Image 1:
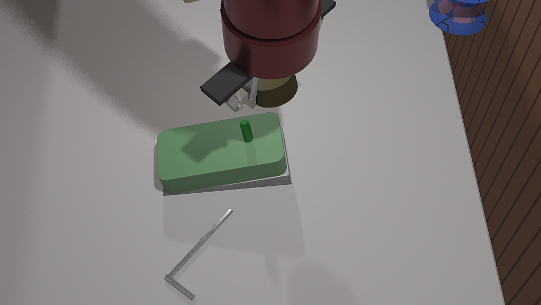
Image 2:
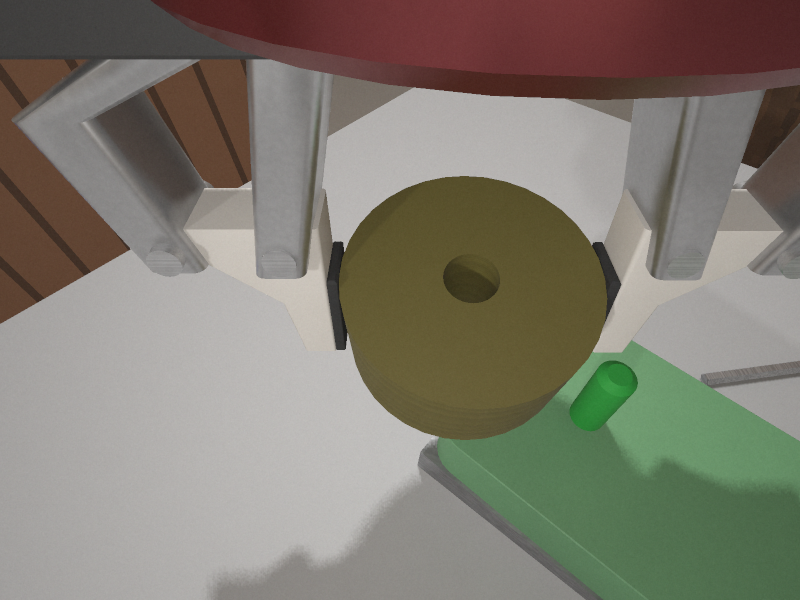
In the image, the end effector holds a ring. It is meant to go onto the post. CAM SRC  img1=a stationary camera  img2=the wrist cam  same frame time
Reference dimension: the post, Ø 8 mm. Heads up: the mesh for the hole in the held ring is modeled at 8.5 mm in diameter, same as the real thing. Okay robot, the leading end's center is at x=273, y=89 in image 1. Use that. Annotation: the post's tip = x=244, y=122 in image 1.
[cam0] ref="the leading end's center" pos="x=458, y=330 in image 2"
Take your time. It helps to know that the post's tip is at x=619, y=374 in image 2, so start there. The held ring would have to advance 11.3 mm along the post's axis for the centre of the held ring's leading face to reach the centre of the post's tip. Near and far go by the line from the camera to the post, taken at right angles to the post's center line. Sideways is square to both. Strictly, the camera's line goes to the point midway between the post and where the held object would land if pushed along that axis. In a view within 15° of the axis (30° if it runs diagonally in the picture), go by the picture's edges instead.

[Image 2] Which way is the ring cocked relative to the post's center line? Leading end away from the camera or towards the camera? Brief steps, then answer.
Leading end at x=458, y=330
10 mm back along its center line: x=464, y=306
If it were straight, that would be at x=464, y=300
The difference has a component of 5.2 px towards the camera
At about 5.06 px/mm, that's 5.2 / 5.06 = 1.0 mm
Its rear end leans asin(1.0 / 10) = 6° that way, so its leading end points away from the camera
Answer: away

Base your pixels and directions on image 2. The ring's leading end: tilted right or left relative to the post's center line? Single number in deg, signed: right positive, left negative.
-3
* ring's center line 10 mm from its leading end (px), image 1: x=270, y=80
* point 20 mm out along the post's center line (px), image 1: x=240, y=106
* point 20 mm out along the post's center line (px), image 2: x=664, y=321
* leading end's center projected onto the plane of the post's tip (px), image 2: x=453, y=359
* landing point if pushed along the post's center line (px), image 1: x=275, y=99
